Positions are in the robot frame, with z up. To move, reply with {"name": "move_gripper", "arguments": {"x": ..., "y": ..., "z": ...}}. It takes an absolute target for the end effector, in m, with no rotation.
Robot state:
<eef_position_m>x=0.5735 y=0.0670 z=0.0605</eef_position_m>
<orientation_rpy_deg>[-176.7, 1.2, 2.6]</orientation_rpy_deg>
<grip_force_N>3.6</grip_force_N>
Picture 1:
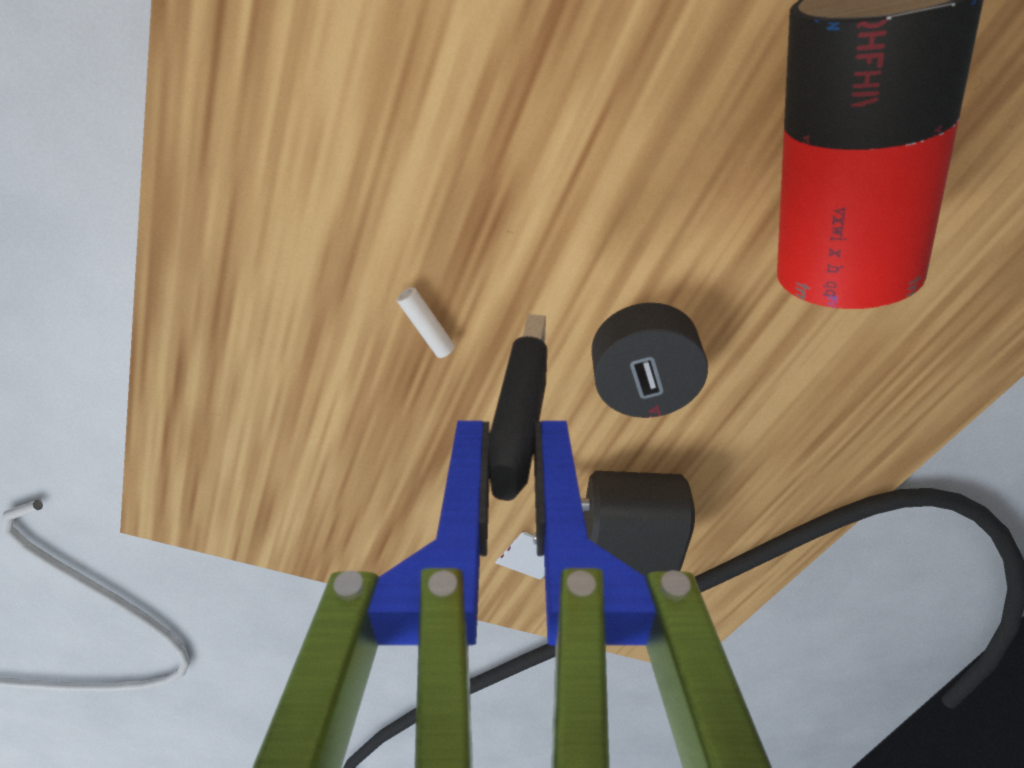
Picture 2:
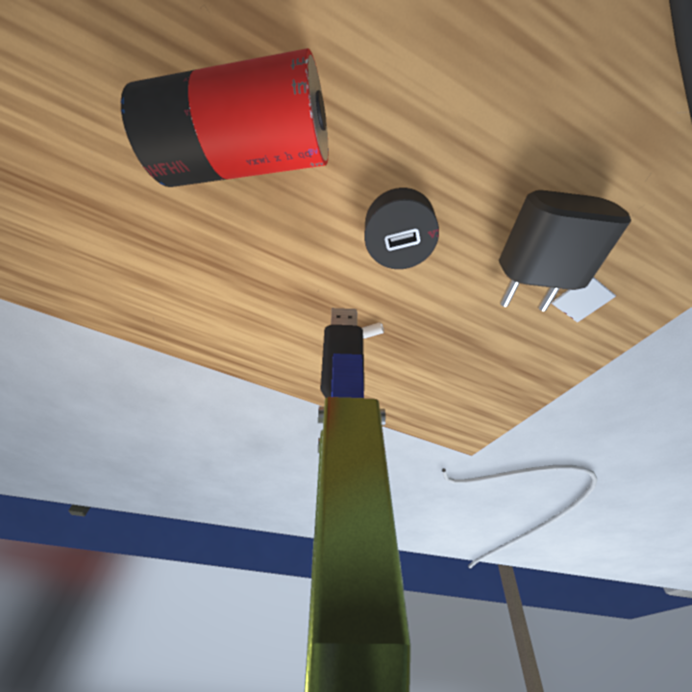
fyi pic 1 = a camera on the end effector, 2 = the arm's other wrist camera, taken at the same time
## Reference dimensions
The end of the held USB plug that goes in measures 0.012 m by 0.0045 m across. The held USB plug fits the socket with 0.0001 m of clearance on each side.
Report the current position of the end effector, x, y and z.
x=0.5735 y=0.0670 z=0.0605
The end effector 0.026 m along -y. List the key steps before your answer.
Now at x=0.5735 y=0.0670 z=0.0605
Move by x=0.0000 y=-0.0260 z=0.0000
x: 0.5735 + 0.0000 = 0.5735
y: 0.0670 - 0.0260 = 0.0410
z: 0.0605 + 0.0000 = 0.0605
=> {"name": "move_gripper", "arguments": {"x": 0.5735, "y": 0.0410, "z": 0.0605}}
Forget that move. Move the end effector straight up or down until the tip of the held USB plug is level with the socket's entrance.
{"name": "move_gripper", "arguments": {"x": 0.5735, "y": 0.0670, "z": 0.0488}}
